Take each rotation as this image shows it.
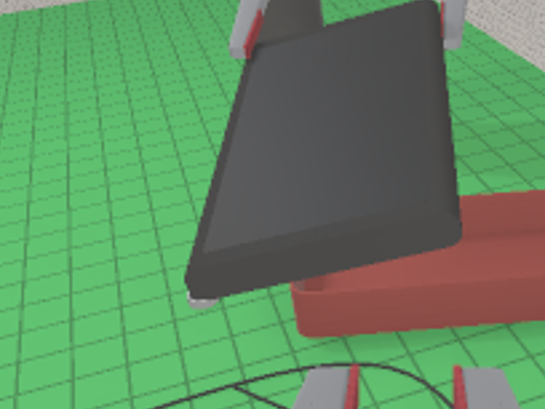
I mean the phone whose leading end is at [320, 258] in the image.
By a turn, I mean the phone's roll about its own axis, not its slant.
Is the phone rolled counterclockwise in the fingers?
Yes

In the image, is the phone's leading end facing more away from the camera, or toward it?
Toward

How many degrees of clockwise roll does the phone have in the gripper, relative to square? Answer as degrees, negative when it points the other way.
-11.9
